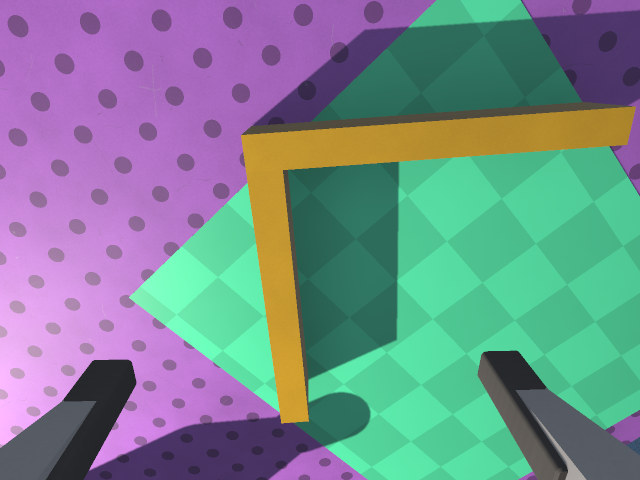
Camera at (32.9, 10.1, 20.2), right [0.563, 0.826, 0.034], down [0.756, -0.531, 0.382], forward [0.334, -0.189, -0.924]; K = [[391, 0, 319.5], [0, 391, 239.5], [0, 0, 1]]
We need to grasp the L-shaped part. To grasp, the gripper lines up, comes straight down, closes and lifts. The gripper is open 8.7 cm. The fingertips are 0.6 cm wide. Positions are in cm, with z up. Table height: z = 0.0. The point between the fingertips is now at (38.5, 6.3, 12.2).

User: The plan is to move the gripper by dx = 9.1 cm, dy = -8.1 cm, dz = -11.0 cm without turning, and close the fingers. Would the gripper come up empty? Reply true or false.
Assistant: true

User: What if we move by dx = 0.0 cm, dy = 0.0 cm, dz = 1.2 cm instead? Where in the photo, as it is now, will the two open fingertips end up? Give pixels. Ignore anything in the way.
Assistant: (113, 409) and (500, 399)

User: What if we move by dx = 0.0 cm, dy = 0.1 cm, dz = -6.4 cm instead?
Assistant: (200, 260) and (415, 257)

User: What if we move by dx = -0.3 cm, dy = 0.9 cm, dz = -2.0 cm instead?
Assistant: (178, 304) and (474, 299)
